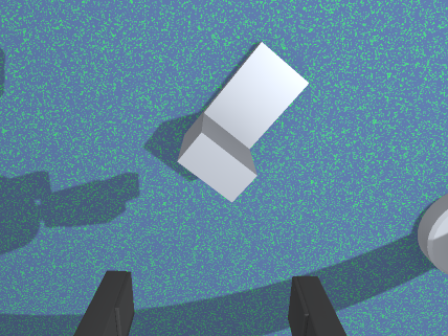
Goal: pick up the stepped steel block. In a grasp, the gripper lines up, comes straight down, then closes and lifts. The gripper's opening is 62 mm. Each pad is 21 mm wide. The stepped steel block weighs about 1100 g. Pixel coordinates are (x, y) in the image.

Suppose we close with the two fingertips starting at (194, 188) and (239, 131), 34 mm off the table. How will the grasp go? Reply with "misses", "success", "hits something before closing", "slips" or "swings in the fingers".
success
